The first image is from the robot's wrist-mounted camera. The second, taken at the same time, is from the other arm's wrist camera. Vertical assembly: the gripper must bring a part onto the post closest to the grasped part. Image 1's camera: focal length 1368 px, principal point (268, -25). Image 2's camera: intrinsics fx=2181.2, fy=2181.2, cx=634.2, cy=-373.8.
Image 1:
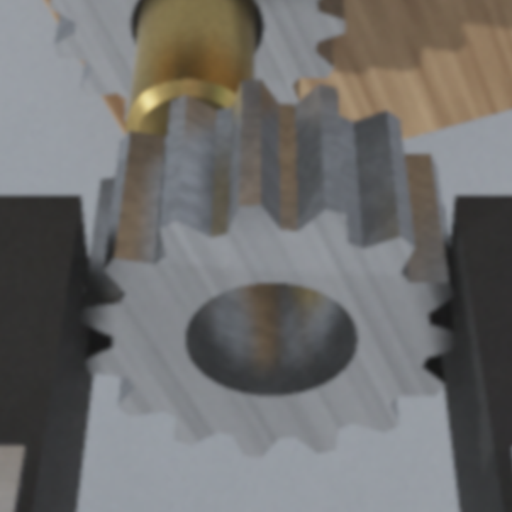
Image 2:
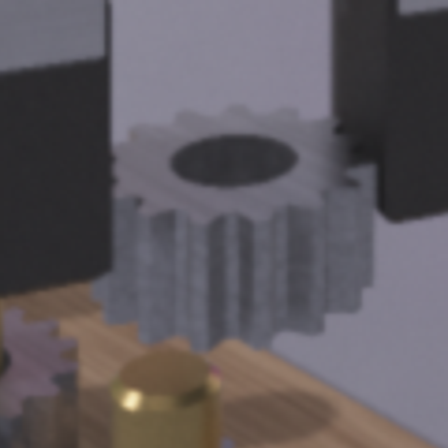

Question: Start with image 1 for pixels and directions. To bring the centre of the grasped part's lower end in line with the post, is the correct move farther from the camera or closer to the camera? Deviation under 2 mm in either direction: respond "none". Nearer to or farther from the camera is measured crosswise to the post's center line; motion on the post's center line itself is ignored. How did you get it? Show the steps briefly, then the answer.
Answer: Image 1: leading end at (271, 211), post at (190, 136)
Image 2: leading end at (234, 282), post at (165, 372)
Let g be the gap along the axis, d the offset away from image 1's camera, and s the offset to the right in image 1
s ≈ 8.1 mm
In image 1 it looks 6.5 mm out along the axis: 0.68 g + 0.74 d - 0.03 s = 6.5
In image 2 it looks 9.4 mm out along the axis: 0.87 g - 0.47 d + 0.11 s = 9.4
Solving: g = 9.8 mm, d = 0.1 mm
Answer: none
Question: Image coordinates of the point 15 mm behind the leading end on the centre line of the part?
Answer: (271, 339)
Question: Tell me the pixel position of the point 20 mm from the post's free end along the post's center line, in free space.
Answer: (179, 291)
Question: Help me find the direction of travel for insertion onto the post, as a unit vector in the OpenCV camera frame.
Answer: [0.00, -0.58, 0.81]
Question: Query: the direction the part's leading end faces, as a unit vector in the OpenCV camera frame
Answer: [0.00, -0.58, 0.81]
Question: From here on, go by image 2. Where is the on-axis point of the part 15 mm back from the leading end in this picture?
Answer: (234, 161)
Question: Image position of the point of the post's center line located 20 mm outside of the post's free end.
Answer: (164, 211)
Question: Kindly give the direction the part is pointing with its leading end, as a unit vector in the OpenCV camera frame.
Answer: [-0.03, 0.98, 0.18]
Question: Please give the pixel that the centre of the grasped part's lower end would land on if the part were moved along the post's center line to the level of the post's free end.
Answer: (234, 360)
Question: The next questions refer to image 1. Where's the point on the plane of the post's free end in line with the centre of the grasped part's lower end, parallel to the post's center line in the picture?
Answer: (270, 139)
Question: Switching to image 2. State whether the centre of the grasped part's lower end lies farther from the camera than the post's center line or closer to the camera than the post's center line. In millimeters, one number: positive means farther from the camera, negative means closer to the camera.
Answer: 1.7
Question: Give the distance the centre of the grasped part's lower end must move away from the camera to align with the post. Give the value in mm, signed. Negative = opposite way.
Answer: -1.7
